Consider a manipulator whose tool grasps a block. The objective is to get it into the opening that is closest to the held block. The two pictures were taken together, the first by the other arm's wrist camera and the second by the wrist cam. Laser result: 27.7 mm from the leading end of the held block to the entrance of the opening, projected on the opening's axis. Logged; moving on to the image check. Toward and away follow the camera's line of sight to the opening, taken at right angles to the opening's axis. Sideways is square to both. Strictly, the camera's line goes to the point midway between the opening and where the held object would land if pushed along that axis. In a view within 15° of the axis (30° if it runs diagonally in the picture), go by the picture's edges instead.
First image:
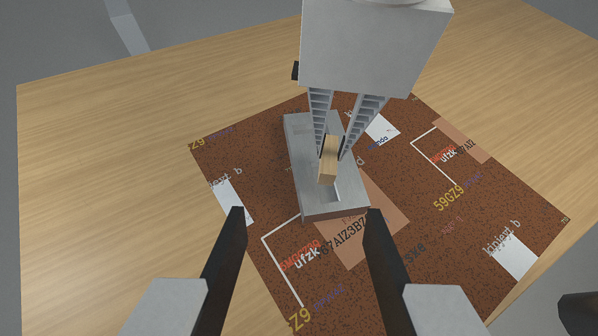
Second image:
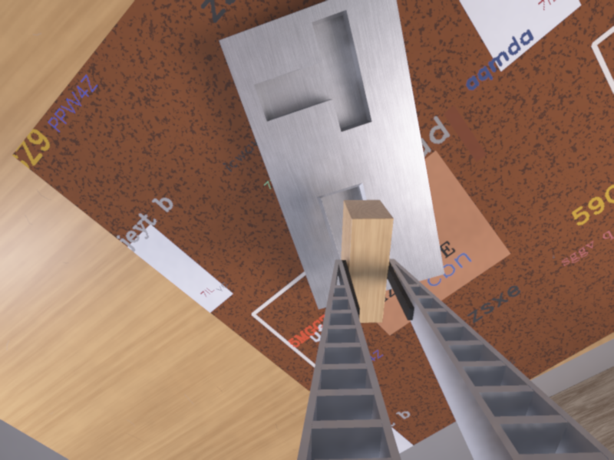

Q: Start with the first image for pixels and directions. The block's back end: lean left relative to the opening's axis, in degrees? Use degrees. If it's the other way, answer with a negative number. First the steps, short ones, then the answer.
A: Leading end at (326, 165)
20 mm back along its center line: (329, 156)
If it were straight, that would be at (329, 156)
The difference has a component of 0.0 px right
At about 0.86 px/mm, that's 0.0 / 0.86 = 0.0 mm
Its back end leans asin(0.0 / 20) = 0° that way
So: 0
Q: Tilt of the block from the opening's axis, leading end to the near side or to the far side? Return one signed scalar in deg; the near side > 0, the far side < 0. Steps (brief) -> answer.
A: Leading end at (326, 165)
20 mm back along its center line: (329, 156)
If it were straight, that would be at (329, 156)
The difference has a component of 0.0 px to the near side
At about 0.7 px/mm, that's 0.0 / 0.7 = 0.0 mm
Its back end leans asin(0.0 / 20) = 0° that way
So: 0
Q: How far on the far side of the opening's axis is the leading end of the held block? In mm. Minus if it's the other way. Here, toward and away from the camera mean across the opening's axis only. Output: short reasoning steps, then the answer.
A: The first image: leading end at (326, 165), opening at (324, 180)
The second image: leading end at (358, 249), opening at (353, 237)
Let g be the gap along the axis, d the offset away from the first image's camera, and s the offset to the right in the first image
s ≈ -3.1 mm
In the first image it looks 18.5 mm out along the axis: 0.49 g + 0.87 d + 0.01 s = 18.5
In the second image it looks 6.6 mm out along the axis: 0.44 g - 0.76 d + 0.48 s = 6.6
Solving: g = 28.0 mm, d = 5.5 mm
So: +5.5
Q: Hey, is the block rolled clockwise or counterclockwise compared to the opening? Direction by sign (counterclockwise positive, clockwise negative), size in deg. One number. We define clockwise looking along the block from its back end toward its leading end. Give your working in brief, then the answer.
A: Across its leading end, its midline runs from (319, 164) to (333, 166)
Matched to the opening, that would run from (319, 166) to (333, 164)
So it's rolled about 18° clockwise
So: -18
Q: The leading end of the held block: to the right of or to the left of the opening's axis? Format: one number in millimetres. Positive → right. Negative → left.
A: -3.1
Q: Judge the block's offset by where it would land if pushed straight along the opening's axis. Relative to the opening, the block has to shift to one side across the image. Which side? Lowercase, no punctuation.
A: right
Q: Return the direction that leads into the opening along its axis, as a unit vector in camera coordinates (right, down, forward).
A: [-0.06, 0.51, 0.86]
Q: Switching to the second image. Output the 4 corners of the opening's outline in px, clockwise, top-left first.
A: (321, 199), (359, 187), (382, 273), (347, 282)
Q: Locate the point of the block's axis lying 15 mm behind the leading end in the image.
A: (363, 262)
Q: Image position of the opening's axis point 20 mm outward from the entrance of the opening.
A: (359, 252)
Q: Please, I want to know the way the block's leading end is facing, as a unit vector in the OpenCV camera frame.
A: [-0.03, -0.39, 0.92]
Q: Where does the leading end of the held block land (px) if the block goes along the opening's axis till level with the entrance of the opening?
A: (350, 229)
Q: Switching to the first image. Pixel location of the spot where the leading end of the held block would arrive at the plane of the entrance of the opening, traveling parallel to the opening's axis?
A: (323, 176)
